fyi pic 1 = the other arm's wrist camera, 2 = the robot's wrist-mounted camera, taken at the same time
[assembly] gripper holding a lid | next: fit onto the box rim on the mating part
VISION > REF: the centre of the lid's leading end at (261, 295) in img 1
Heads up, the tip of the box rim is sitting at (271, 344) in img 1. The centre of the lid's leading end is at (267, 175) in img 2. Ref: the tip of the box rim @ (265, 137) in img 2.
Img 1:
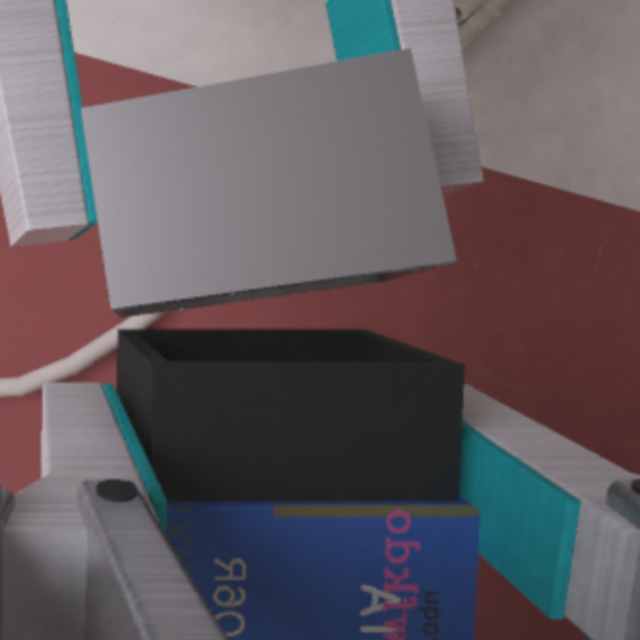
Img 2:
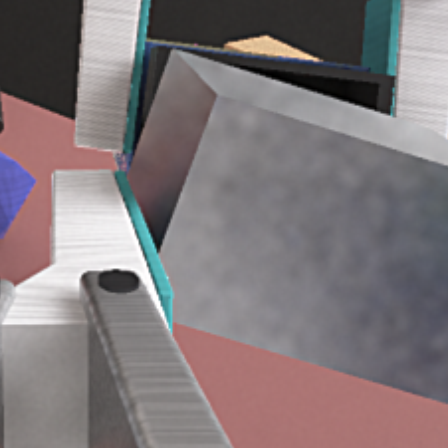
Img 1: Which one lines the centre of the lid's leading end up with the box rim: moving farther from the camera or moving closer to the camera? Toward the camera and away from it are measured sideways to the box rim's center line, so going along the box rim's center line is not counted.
Closer

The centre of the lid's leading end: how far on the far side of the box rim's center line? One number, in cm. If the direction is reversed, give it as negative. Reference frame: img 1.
0.6
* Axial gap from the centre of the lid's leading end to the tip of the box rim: 0.7 cm

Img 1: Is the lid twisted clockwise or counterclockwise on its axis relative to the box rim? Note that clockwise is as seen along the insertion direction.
Clockwise
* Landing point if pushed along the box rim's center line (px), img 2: (259, 170)
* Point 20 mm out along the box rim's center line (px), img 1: (274, 215)
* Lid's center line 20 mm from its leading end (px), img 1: (239, 175)

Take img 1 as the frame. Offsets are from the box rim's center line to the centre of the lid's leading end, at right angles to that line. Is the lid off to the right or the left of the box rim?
It's off to the left.
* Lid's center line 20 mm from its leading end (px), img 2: (308, 221)

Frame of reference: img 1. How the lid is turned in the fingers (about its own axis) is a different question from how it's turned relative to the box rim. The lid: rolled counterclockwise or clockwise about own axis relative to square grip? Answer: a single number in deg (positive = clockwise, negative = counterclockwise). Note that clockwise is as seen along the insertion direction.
18

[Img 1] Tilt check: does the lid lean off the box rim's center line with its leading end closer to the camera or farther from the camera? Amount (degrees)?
9° closer
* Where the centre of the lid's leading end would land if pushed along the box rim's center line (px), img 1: (260, 337)

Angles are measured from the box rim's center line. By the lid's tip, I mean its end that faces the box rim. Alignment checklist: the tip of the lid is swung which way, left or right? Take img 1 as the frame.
right

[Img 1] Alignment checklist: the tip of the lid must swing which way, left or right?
left
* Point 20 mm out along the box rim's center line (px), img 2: (291, 147)
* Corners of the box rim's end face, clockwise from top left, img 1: (117, 329), (365, 329), (465, 364), (152, 364)

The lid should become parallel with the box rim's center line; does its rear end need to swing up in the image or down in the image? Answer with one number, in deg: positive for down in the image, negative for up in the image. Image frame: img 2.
-13
